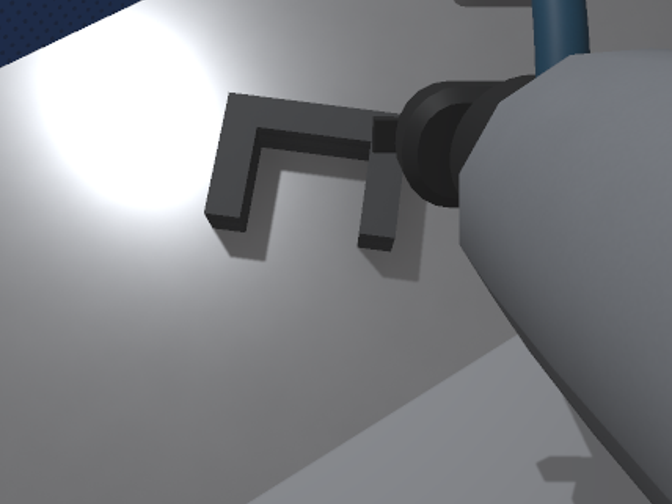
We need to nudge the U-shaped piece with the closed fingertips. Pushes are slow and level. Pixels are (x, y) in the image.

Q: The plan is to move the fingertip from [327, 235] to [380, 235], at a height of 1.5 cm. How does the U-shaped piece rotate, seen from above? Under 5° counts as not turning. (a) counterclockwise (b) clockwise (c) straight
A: a
